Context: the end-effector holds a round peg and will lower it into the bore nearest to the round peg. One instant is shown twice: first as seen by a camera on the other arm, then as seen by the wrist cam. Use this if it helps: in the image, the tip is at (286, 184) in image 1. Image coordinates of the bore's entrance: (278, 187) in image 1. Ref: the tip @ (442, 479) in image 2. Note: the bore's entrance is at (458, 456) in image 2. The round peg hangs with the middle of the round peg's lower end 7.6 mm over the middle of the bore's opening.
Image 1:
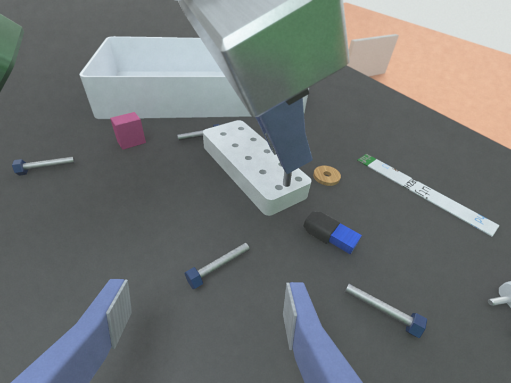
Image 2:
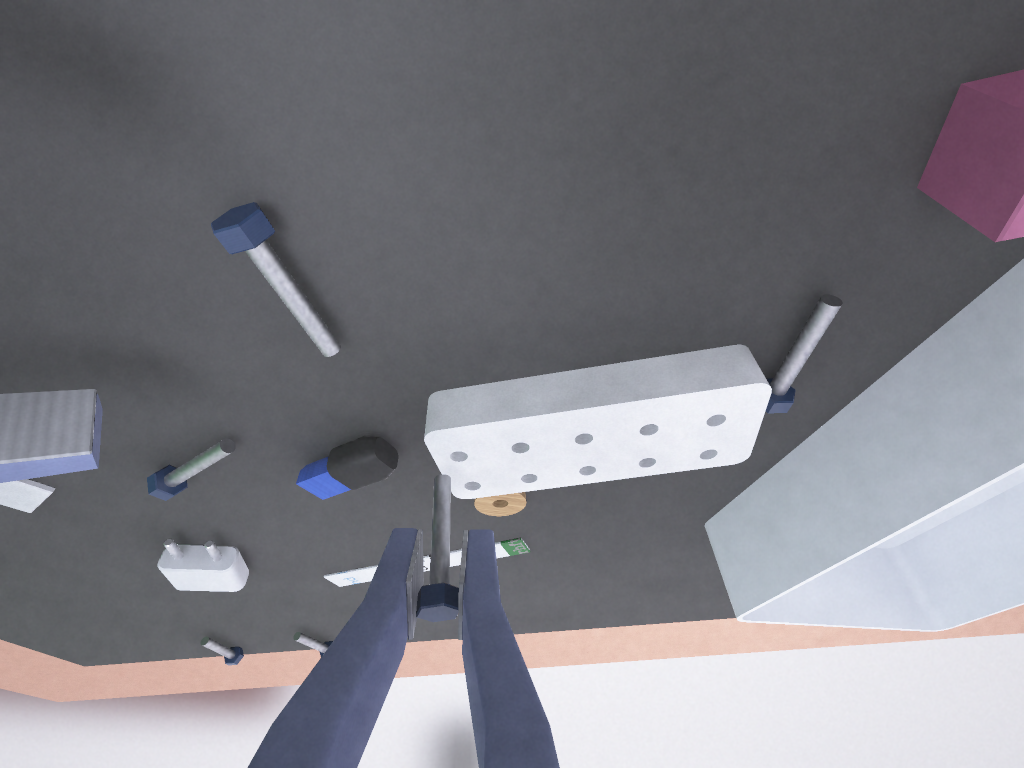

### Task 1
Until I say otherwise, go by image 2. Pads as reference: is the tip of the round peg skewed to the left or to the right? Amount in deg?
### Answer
left, 4°
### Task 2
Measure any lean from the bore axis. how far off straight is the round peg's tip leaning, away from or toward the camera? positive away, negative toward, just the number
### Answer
+2°
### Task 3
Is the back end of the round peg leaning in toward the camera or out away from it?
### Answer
toward
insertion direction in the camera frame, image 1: [-0.05, 0.73, 0.68]
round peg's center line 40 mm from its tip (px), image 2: (439, 589)
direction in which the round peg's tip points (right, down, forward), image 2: [-0.08, -0.70, 0.71]
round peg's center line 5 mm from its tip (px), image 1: (287, 179)
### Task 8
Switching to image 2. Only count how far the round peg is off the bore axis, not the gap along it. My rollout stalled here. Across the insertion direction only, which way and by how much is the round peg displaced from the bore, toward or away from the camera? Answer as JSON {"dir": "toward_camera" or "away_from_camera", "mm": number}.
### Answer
{"dir": "away_from_camera", "mm": 4}
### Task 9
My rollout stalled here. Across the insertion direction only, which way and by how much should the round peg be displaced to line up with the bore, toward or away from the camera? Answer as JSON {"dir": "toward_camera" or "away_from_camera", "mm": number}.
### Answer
{"dir": "toward_camera", "mm": 4}
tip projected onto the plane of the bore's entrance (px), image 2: (443, 461)
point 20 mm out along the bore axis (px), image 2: (456, 505)
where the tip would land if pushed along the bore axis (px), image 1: (285, 191)
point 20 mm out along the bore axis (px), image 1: (281, 168)
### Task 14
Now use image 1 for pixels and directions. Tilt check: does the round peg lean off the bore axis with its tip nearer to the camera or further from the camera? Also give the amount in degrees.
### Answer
nearer, 1°
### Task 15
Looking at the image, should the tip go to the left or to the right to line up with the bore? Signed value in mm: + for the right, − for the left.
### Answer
-6
